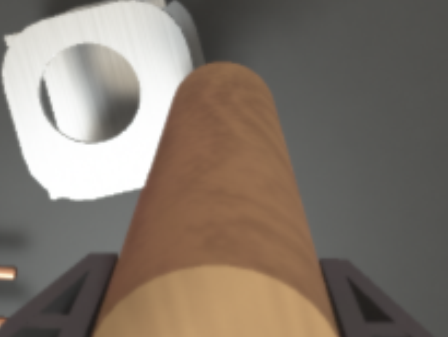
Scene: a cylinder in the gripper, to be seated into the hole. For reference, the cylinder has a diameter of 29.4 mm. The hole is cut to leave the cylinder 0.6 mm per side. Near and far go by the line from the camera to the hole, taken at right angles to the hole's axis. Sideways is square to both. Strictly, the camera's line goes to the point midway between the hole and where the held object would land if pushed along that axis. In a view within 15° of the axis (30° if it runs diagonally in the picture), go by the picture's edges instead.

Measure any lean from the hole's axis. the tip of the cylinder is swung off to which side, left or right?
left

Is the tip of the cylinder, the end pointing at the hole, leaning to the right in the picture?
No

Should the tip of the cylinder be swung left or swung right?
It should be swung right.

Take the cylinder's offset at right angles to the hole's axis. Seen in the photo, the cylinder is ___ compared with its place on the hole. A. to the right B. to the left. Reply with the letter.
A

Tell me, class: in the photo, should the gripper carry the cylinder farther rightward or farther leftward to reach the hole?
It should carry it farther leftward.
